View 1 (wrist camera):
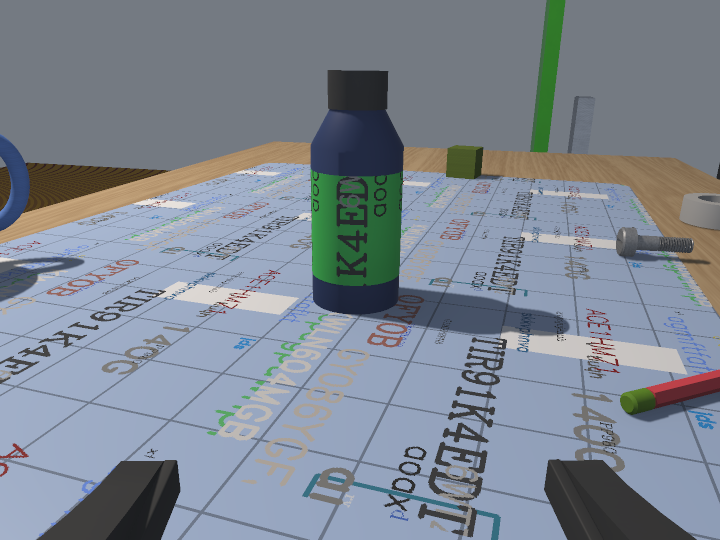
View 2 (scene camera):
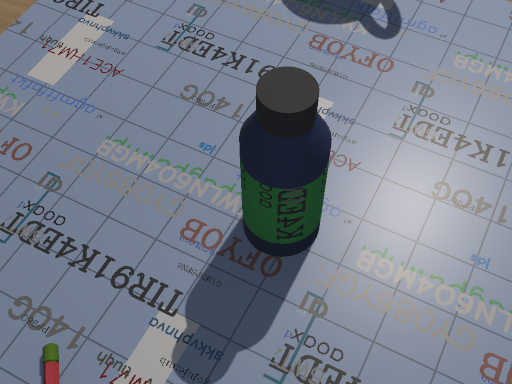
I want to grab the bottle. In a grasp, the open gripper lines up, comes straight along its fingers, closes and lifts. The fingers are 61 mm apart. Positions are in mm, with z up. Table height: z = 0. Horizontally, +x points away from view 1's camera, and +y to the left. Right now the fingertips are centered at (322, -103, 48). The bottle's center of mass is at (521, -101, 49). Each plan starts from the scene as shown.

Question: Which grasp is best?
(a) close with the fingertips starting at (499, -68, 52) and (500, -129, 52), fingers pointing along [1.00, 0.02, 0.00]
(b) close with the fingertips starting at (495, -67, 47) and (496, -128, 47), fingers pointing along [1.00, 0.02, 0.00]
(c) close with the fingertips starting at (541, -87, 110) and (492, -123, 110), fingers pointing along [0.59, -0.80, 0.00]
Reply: (c)

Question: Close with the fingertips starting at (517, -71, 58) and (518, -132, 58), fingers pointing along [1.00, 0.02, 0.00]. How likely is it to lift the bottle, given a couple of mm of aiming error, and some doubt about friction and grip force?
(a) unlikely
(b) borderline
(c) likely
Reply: c

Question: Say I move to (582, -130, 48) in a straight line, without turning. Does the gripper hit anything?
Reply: Yes

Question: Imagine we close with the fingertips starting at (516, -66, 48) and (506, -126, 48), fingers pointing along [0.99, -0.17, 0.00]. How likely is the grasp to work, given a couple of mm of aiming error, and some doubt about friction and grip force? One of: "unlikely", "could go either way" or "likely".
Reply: could go either way
